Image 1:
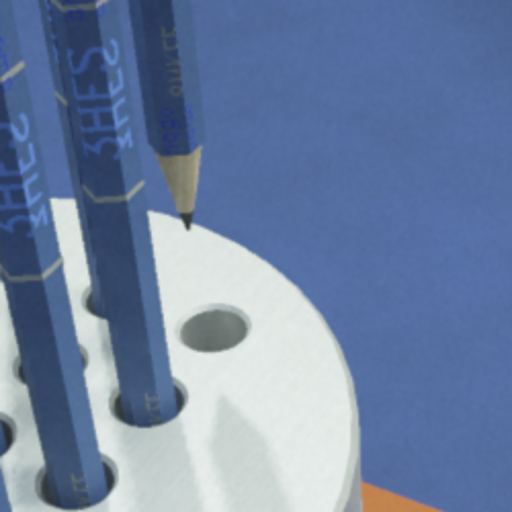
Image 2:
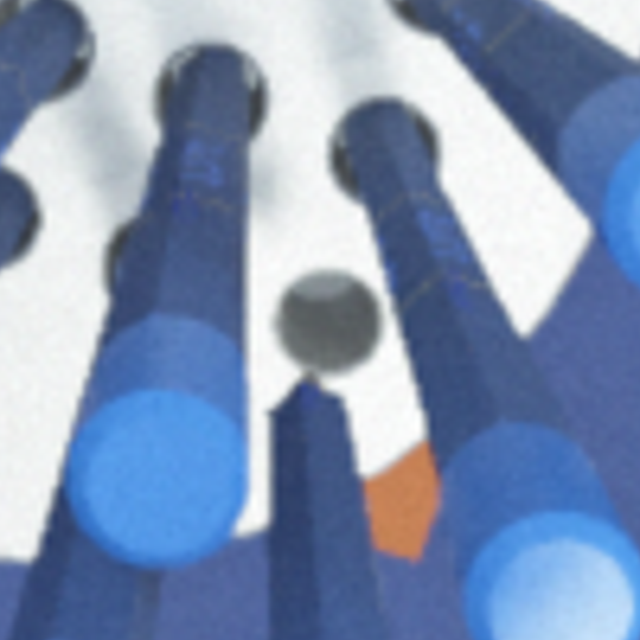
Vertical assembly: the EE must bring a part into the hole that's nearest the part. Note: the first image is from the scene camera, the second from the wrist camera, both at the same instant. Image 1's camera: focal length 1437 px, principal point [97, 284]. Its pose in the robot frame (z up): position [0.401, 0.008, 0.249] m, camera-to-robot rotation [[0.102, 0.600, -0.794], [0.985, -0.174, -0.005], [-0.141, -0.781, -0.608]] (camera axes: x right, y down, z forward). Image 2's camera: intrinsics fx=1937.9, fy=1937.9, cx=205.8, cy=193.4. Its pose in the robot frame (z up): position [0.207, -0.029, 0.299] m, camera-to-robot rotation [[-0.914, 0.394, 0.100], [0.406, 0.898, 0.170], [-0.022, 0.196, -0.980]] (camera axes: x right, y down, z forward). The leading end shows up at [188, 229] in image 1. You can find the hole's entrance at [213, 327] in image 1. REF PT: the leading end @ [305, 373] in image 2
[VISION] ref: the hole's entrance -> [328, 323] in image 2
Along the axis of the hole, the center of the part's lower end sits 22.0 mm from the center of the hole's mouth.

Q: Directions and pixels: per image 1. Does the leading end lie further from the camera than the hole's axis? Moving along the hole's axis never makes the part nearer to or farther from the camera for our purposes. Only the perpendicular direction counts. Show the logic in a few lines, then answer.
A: Image 1: leading end at [188, 229], hole at [213, 327]
Image 2: leading end at [305, 373], hole at [328, 323]
Let g be the gap along the axis, d the offset away from image 1's camera, and s the offset to the right in image 1
s ≈ -2.0 mm
In image 1 it looks 15.2 mm out along the axis: 0.77 g + 0.64 d = 15.2
In image 2 it looks -2.9 mm across the axis (right is positive): 0.98 d + 0.18 s = -2.9
Solving: g = 21.9 mm, d = -2.6 mm
Answer: No
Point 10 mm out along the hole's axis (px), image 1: [207, 279]
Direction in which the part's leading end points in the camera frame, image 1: [0.14, 0.78, 0.61]
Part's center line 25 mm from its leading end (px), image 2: [313, 459]
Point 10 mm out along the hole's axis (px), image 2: [332, 348]
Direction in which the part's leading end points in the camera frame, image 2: [0.02, -0.20, 0.98]
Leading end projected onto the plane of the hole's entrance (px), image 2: [299, 313]
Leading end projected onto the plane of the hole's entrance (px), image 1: [202, 339]
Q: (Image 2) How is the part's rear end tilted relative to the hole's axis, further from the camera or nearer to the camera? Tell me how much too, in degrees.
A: 0°
